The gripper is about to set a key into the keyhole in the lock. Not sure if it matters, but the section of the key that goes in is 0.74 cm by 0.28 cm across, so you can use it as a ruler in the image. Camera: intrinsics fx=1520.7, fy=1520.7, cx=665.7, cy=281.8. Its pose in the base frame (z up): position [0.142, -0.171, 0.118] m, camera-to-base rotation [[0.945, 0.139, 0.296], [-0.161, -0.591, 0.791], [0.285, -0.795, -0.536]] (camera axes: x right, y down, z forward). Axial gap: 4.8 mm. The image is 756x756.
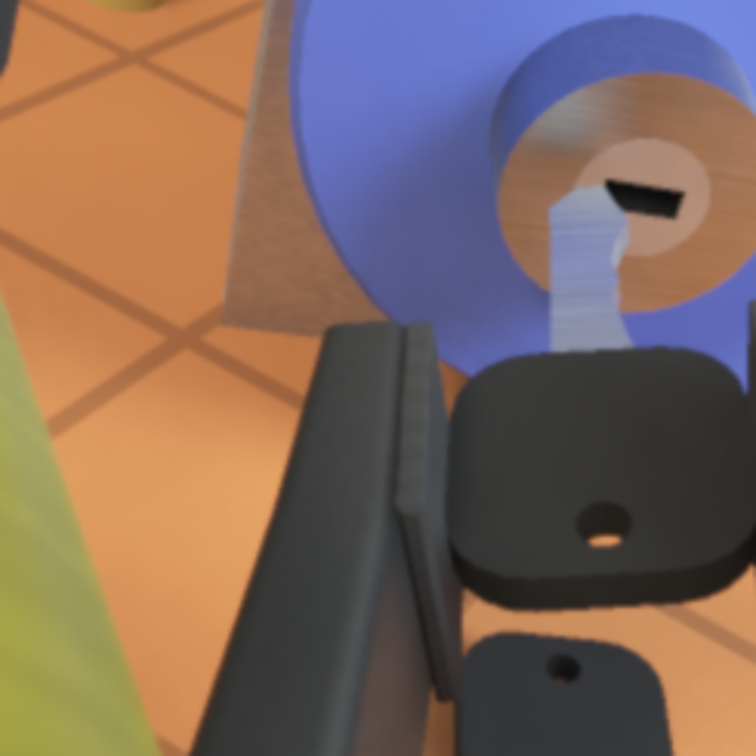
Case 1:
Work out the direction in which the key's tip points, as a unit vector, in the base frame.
[0.08, 0.99, 0.08]
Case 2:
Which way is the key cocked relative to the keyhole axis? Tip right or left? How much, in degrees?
6° right
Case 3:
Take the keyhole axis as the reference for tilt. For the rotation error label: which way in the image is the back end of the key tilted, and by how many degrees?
Left, 6°
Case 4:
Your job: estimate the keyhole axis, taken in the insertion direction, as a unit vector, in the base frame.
[0.00, 1.00, 0.00]
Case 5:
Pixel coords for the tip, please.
(591, 198)
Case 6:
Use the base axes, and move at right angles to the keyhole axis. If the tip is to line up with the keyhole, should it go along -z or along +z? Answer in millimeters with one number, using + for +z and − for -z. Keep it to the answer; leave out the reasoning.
-2.1
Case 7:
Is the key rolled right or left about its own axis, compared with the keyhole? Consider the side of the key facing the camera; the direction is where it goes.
Left
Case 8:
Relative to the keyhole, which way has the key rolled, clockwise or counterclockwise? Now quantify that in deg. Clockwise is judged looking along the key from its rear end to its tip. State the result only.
18° counterclockwise
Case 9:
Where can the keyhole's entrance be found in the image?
(641, 199)
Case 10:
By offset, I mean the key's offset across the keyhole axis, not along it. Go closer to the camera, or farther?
Farther.
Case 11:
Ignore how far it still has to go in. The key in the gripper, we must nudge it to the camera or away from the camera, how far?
Away from the camera, 4.7 mm.
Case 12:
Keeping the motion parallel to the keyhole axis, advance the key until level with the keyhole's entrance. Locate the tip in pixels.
(585, 170)
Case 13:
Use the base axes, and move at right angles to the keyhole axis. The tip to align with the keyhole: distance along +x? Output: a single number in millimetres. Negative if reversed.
6.1
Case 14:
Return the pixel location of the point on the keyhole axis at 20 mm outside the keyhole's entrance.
(676, 327)
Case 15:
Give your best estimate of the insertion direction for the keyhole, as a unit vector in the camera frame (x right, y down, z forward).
[-0.16, -0.59, 0.79]
